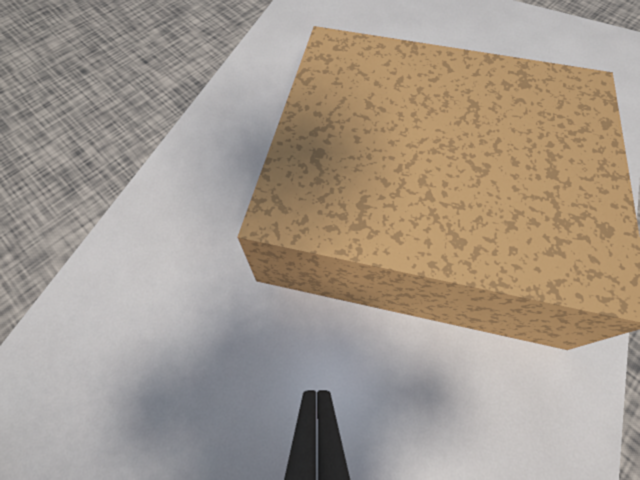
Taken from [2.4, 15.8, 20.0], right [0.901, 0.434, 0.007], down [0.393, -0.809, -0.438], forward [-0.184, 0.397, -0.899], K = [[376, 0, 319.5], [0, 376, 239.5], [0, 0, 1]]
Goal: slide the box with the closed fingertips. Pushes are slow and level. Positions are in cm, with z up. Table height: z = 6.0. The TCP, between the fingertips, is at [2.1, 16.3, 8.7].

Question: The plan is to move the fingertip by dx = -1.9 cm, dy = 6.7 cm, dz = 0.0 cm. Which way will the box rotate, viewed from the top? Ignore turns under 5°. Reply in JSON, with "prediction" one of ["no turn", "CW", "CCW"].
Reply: {"prediction": "CW"}
